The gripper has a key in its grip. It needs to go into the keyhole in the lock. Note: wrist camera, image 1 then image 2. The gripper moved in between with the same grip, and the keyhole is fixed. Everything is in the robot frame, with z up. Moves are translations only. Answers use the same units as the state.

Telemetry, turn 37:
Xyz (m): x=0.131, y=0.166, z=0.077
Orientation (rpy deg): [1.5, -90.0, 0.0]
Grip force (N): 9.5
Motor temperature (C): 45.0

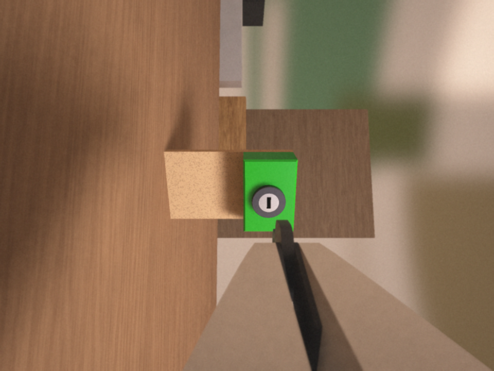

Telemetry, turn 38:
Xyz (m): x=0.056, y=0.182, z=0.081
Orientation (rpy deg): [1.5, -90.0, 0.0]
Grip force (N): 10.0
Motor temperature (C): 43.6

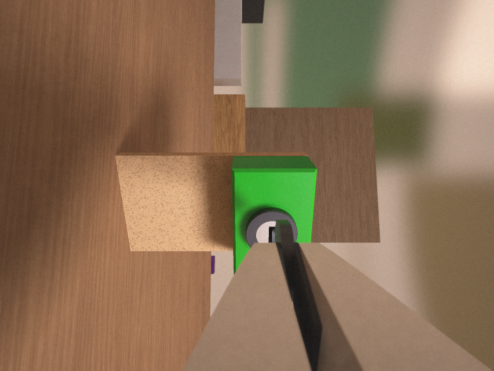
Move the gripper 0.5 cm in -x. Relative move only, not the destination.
x=-0.005, y=0.000, z=0.000
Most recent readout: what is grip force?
10.0 N
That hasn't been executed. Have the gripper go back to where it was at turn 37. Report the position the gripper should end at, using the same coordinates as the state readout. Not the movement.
x=0.131, y=0.166, z=0.077
